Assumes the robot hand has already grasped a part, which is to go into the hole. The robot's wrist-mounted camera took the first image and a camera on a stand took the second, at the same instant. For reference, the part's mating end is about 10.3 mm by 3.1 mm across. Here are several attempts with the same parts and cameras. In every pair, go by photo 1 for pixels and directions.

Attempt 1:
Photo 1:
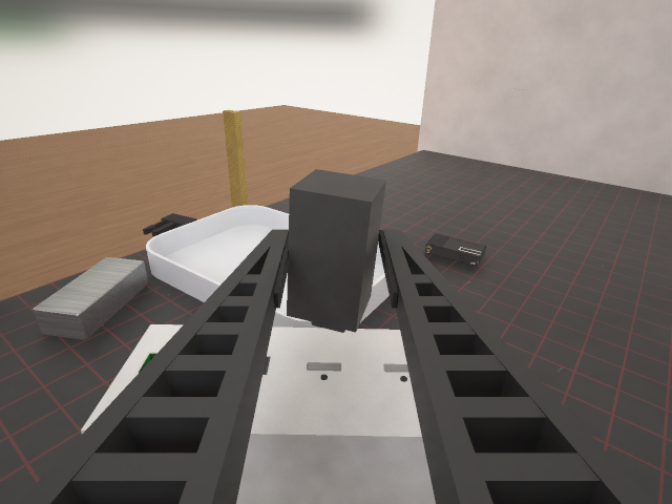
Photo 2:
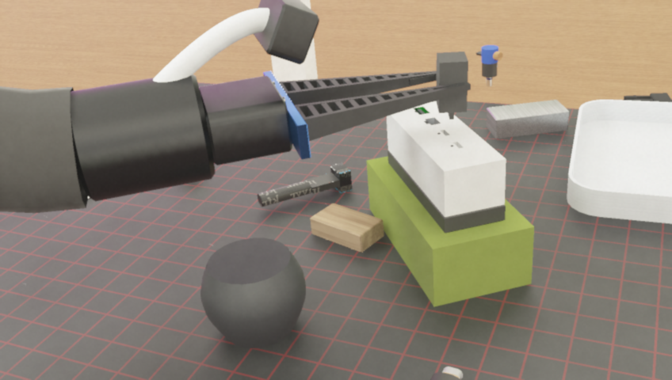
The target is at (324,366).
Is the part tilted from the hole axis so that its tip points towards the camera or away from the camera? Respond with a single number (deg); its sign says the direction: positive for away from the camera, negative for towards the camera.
-1

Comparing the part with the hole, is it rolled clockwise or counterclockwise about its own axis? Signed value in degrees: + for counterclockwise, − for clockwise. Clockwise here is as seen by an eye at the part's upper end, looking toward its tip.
-16

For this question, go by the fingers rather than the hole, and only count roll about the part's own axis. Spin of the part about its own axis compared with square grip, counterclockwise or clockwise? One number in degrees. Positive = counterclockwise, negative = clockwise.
-16

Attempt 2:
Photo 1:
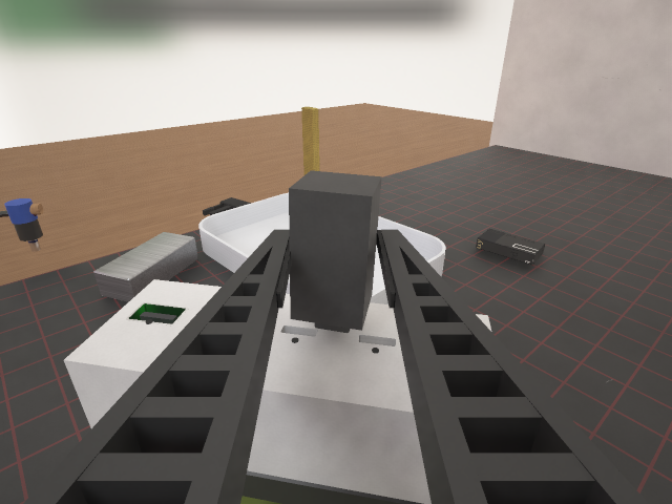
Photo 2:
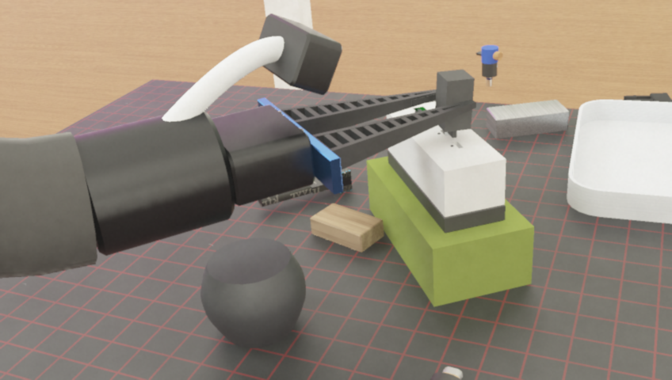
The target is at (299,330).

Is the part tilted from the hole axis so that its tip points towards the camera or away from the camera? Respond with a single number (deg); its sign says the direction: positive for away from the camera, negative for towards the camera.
-3

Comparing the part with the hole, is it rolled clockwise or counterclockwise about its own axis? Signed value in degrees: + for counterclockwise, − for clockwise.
-2

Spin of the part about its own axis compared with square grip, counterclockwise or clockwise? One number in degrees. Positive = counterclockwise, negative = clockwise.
-12

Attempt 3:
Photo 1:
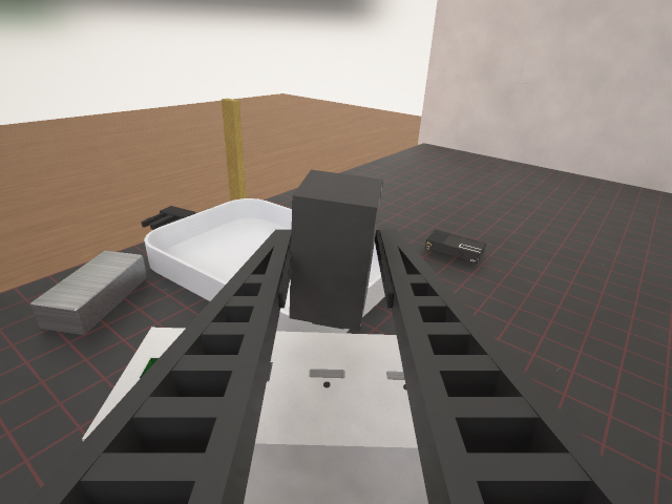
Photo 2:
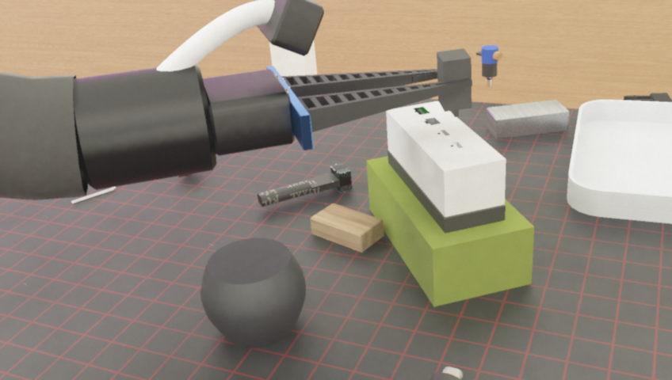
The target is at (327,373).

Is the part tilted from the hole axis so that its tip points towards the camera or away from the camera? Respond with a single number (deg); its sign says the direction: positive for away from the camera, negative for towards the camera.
2

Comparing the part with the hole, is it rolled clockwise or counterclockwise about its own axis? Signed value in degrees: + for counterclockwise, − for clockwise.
-10

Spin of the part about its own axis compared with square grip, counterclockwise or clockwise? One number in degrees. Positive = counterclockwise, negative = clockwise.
-10
